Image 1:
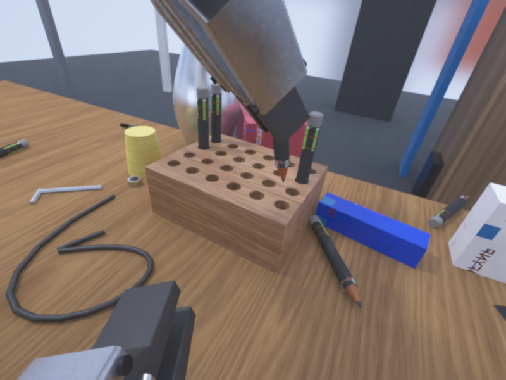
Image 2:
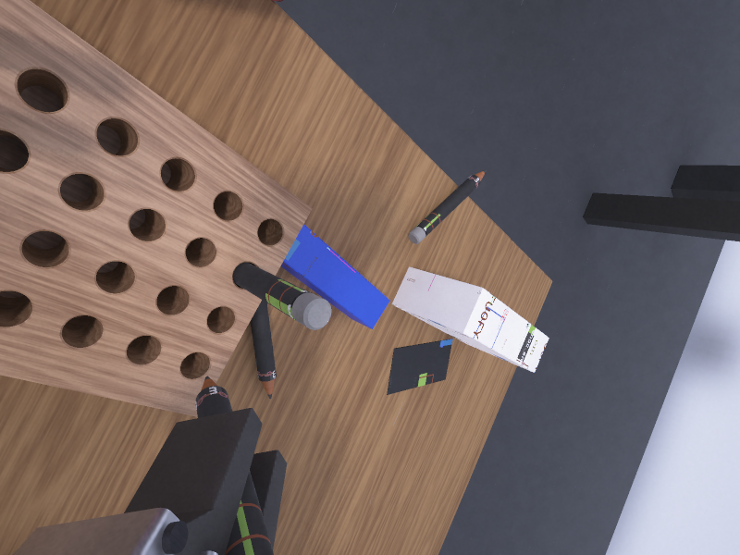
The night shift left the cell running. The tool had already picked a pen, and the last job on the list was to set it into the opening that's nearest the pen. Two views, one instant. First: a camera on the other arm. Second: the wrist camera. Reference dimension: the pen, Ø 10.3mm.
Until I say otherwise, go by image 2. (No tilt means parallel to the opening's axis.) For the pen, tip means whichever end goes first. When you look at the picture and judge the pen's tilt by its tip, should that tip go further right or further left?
The tip should go further left.
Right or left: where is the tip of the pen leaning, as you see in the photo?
right
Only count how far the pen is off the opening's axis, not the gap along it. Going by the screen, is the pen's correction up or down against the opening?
The correction is down on the screen.
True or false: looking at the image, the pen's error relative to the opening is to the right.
False
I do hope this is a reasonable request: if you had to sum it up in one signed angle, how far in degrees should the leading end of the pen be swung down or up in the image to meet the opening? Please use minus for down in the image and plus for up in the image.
-3°
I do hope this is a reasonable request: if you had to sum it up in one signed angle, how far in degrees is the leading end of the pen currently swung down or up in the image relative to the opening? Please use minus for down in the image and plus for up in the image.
+3°
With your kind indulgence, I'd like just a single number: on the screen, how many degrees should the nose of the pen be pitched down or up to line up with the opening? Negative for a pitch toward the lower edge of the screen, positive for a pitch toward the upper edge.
-3°
